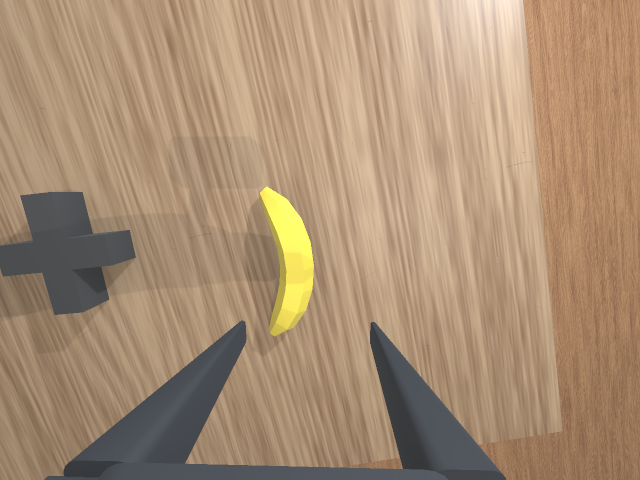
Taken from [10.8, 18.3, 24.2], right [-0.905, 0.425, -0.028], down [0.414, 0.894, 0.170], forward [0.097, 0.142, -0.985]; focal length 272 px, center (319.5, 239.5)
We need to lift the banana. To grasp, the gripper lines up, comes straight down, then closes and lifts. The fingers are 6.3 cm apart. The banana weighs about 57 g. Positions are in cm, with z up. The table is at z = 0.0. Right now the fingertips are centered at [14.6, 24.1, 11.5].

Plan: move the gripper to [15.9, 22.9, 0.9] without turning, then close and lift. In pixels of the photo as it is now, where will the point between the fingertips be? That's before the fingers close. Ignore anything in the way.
[297, 266]

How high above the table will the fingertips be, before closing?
0.9 cm

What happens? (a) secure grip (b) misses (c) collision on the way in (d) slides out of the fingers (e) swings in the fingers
a
